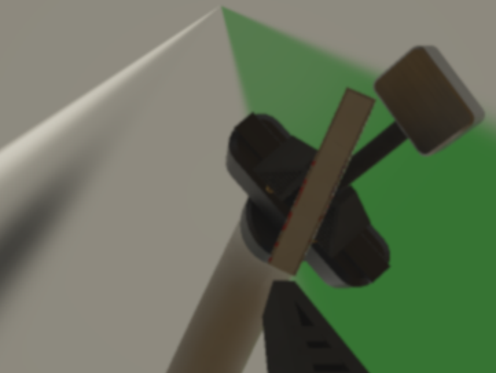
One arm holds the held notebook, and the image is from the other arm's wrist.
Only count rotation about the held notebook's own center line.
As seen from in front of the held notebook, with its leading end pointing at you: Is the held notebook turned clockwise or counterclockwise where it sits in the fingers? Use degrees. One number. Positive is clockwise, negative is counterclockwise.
-24
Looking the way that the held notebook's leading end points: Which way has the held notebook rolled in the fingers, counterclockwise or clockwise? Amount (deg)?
Clockwise, 24 degrees
